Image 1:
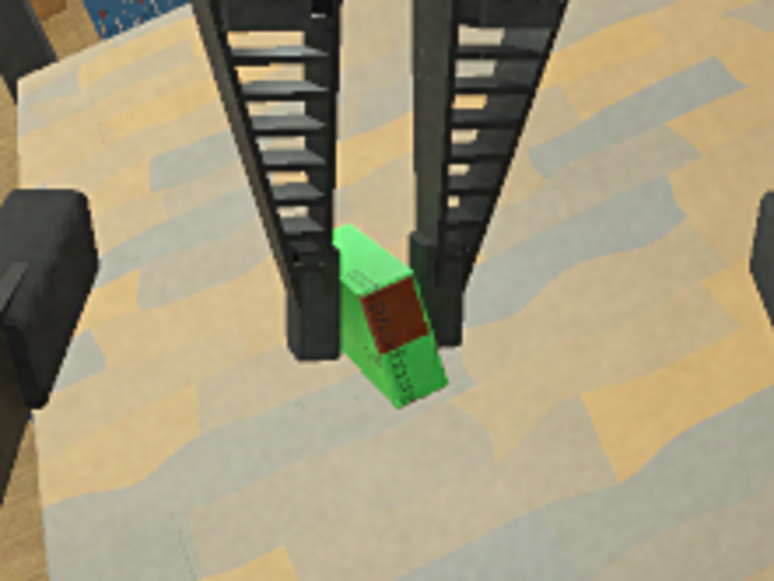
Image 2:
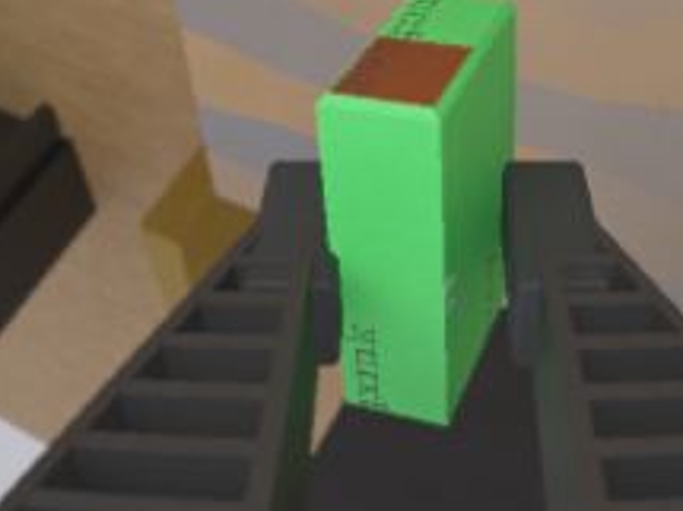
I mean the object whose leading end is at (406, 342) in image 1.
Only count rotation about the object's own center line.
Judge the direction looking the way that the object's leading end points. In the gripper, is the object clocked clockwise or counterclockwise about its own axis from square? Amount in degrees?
clockwise, 19°

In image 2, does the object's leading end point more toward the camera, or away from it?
away
